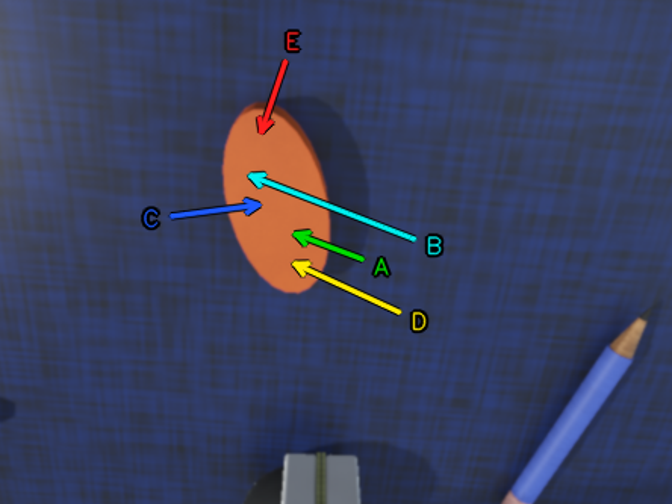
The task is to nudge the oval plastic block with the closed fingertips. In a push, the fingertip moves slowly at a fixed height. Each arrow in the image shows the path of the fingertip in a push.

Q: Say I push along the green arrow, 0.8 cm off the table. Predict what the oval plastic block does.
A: It slides, and turns clockwise by about 15° (seen from above).

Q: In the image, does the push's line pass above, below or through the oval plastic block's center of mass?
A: Below it

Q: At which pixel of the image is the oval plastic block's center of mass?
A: (278, 201)

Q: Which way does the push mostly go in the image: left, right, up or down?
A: left

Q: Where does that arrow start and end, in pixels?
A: From (362, 259) to (295, 234)
